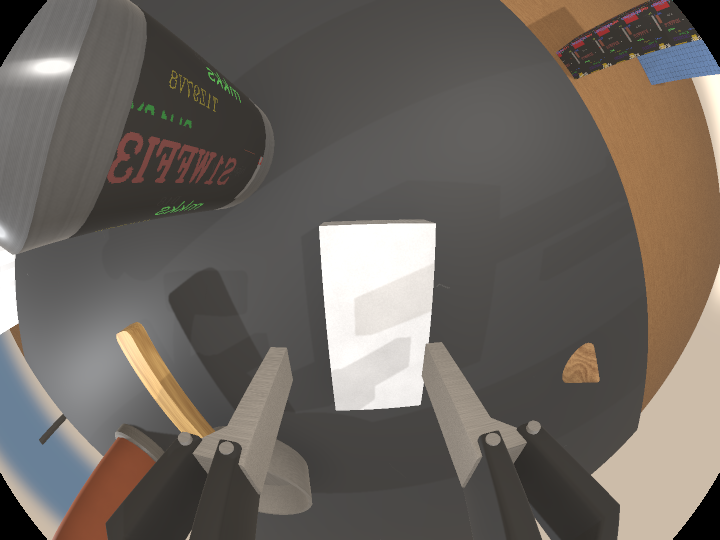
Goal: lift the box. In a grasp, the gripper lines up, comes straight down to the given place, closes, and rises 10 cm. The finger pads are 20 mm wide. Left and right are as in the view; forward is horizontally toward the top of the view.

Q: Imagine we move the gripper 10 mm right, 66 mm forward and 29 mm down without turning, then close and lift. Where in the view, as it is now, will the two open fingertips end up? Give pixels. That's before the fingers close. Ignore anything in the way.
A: [310, 217] and [436, 215]

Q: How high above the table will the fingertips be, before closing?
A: 11 mm

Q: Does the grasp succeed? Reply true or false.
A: true
